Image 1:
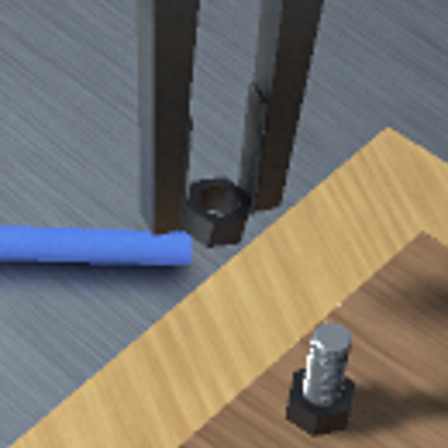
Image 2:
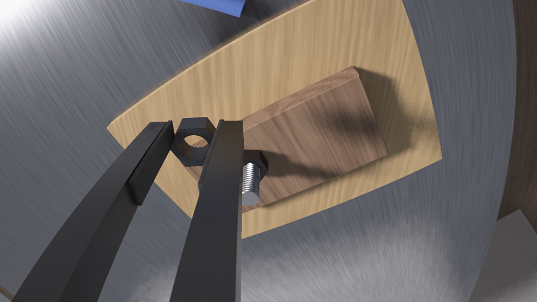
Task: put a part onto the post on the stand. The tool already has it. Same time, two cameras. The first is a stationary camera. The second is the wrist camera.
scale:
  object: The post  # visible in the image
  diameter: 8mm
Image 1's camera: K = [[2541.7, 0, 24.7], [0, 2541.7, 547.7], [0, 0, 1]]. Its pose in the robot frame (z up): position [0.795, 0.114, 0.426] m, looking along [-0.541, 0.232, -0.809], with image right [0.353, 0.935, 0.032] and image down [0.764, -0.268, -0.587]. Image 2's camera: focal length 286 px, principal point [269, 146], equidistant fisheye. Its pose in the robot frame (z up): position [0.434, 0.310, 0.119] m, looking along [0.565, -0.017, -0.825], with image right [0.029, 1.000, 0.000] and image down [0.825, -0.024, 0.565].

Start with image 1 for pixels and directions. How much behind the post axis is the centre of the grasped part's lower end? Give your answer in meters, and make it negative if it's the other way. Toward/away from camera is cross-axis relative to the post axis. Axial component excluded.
0.0204
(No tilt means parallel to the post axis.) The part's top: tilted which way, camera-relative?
Away from the camera.
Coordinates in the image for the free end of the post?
[332, 336]
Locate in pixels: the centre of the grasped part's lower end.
[212, 225]
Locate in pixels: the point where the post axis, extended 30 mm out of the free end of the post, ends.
[353, 233]
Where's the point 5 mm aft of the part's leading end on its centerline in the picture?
[217, 207]
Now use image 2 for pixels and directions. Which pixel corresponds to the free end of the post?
[248, 199]
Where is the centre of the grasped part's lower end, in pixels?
[197, 135]
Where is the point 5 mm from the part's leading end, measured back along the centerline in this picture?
[195, 144]
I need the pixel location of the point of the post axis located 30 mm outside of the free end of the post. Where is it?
[243, 267]
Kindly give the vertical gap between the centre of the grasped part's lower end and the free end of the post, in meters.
0.0049
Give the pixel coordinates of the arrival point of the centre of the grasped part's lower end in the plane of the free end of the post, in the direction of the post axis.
[200, 127]
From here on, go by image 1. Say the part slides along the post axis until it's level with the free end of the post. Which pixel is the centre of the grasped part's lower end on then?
[210, 241]
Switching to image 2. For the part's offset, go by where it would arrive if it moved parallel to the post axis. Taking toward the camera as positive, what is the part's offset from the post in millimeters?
26.9 mm
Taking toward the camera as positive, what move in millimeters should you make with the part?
-26.9 mm
